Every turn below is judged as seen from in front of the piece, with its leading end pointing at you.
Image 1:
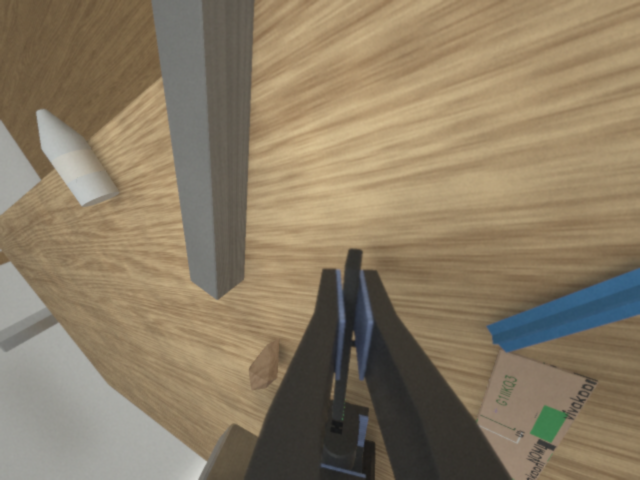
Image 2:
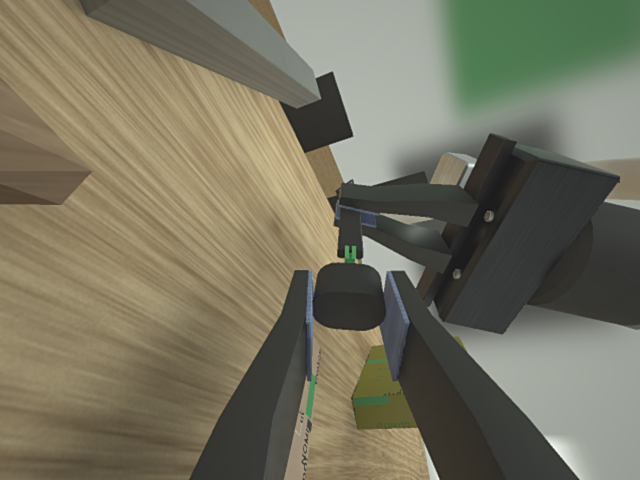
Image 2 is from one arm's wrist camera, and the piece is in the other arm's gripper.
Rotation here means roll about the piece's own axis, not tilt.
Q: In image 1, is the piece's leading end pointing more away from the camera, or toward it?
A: Away
